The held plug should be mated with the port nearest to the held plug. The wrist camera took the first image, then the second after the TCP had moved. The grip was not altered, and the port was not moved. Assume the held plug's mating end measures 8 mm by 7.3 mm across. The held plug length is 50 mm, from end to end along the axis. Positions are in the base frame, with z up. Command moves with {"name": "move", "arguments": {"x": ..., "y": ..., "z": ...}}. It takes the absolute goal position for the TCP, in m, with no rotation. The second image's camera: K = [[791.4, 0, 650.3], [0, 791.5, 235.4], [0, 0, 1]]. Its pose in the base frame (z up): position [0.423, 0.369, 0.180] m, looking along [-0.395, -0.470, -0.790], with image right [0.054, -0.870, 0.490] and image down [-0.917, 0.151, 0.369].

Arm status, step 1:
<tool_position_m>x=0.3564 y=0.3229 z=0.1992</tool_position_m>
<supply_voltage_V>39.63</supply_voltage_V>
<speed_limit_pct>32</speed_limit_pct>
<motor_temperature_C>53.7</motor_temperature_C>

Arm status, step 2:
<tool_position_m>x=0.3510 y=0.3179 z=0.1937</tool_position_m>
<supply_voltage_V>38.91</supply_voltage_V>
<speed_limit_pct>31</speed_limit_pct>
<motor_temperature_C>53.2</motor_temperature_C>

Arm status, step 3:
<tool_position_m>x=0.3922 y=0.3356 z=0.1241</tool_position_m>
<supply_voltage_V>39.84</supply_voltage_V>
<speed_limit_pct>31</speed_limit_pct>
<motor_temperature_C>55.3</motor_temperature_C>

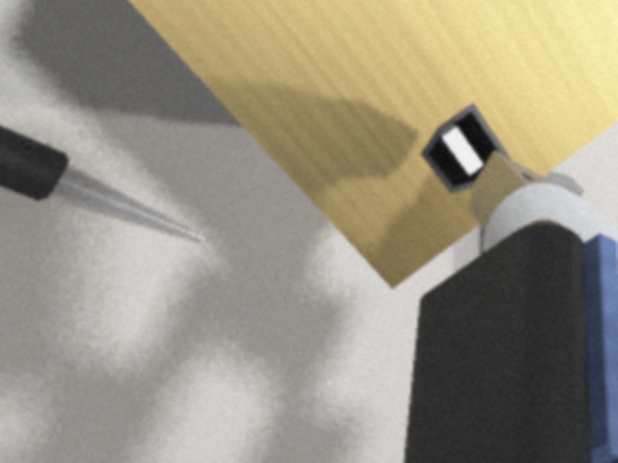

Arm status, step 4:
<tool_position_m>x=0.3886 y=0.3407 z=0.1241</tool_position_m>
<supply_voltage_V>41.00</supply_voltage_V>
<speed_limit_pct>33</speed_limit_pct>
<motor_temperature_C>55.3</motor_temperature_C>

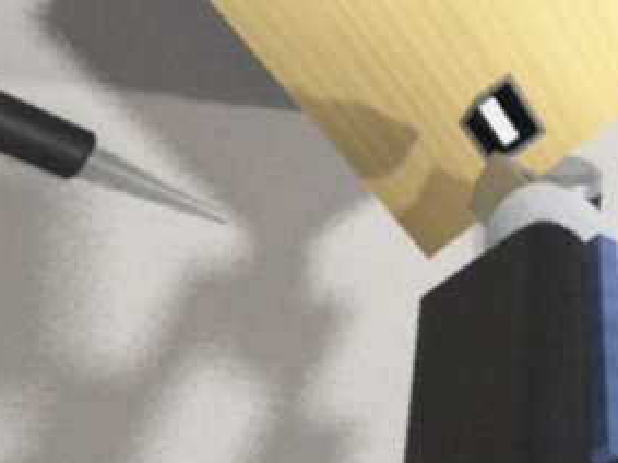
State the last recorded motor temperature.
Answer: 55.3 C

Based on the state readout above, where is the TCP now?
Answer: x=0.3886 y=0.3407 z=0.1241

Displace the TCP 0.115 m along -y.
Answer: {"name": "move", "arguments": {"x": 0.3886, "y": 0.2257, "z": 0.1241}}
